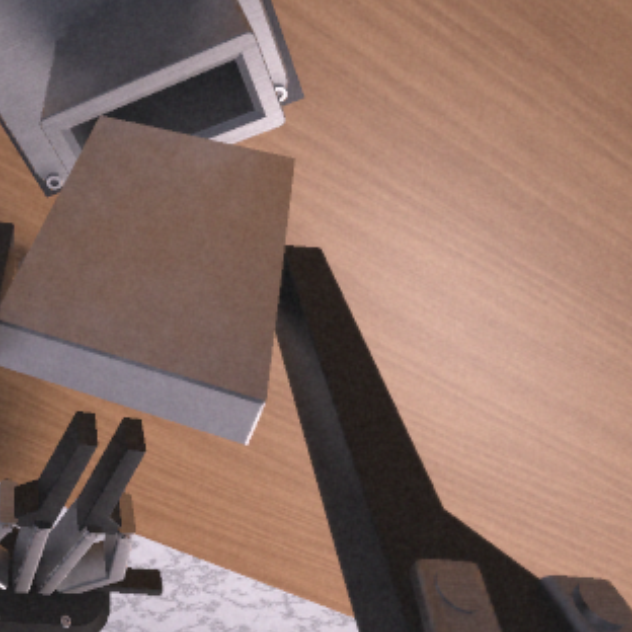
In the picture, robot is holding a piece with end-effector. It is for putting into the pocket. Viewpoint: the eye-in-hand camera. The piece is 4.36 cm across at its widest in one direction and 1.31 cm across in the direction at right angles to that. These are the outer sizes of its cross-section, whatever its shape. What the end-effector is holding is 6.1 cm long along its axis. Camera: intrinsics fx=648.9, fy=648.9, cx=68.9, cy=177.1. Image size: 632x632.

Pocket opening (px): (161, 122)
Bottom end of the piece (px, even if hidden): (190, 157)
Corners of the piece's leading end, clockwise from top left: (102, 116), (292, 158), (278, 199), (99, 157)
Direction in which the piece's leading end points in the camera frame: [0.32, -0.61, 0.72]
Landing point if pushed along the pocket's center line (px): (181, 111)
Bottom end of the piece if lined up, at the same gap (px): (166, 169)
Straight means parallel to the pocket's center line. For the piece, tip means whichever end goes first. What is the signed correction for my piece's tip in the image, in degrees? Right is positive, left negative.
-17°
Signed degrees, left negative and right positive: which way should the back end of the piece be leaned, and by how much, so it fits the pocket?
+17°
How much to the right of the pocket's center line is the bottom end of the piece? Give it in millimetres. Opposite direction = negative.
6
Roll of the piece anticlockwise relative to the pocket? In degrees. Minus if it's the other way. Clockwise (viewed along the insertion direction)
-30
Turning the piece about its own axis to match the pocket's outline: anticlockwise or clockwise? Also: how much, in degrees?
Anticlockwise, 30 deg
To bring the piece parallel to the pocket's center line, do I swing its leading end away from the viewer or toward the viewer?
Away
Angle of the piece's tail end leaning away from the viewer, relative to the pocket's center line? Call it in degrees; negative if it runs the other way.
3
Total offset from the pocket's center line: 6 mm
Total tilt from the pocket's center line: 17 deg
